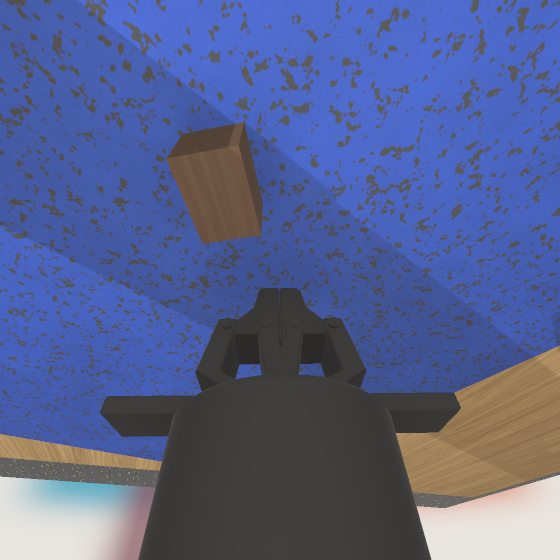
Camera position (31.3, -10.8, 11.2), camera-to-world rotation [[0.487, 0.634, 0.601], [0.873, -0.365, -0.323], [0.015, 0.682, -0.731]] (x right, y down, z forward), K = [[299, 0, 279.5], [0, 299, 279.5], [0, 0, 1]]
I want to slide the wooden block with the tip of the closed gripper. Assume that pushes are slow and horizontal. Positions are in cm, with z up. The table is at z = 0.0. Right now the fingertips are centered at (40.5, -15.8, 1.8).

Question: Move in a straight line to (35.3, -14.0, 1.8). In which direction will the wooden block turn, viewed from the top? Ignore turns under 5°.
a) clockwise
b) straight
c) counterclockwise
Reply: c

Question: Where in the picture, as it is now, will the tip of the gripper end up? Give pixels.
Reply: (250, 201)

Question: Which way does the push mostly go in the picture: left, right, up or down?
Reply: up
